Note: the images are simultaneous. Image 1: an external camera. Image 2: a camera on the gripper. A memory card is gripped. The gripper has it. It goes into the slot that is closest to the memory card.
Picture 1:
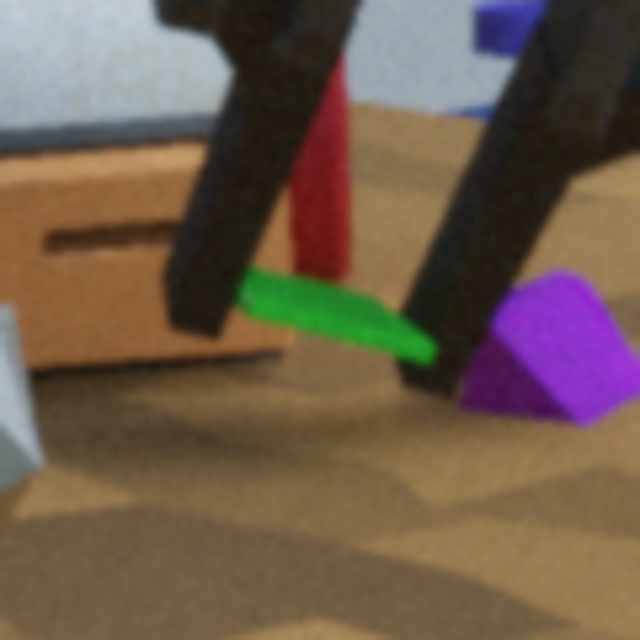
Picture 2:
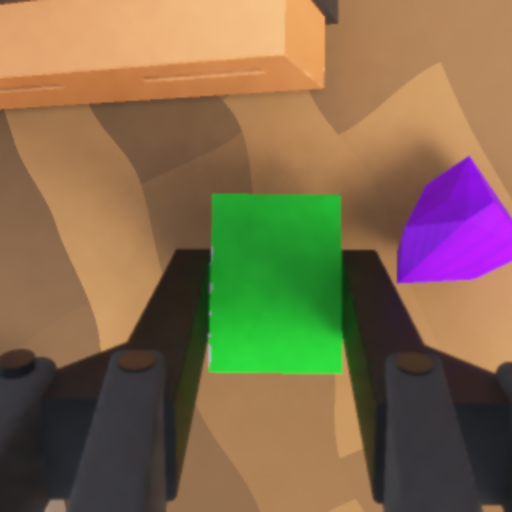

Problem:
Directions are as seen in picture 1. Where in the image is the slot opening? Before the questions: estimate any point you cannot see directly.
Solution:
x=138, y=236
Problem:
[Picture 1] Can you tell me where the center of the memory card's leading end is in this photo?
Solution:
x=286, y=281
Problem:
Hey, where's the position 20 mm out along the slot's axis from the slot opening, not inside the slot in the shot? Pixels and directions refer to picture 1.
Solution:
x=165, y=263
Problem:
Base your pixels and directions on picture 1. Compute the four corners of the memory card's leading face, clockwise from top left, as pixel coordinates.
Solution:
x=201, y=253, x=376, y=295, x=371, y=310, x=197, y=267
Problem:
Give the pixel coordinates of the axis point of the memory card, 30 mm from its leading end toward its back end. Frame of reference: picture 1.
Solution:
x=337, y=329
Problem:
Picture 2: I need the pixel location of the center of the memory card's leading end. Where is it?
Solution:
x=276, y=194
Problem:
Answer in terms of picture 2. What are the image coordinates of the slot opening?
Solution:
x=199, y=75
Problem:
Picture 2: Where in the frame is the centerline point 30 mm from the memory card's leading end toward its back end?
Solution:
x=275, y=360
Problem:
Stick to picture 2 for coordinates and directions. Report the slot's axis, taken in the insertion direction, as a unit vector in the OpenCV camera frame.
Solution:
[0.02, -0.98, 0.18]
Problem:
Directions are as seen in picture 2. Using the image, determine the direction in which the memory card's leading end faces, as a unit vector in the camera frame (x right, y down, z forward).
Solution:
[0.01, -0.99, 0.17]
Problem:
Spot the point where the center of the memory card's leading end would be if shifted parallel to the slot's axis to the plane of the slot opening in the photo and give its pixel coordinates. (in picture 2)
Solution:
x=278, y=73
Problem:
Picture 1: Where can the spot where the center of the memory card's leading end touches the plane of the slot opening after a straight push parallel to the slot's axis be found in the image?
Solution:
x=250, y=250
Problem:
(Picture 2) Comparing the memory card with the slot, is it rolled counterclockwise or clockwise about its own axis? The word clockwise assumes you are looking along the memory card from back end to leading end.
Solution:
clockwise
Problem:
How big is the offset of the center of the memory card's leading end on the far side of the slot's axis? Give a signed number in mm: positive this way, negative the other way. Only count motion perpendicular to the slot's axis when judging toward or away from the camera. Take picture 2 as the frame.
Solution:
-2.8
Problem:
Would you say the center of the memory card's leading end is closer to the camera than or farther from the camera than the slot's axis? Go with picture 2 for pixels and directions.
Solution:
closer
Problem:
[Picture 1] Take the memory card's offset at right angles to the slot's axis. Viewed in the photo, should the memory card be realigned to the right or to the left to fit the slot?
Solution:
Left
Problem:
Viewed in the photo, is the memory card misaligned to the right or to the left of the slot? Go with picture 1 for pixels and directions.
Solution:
Right
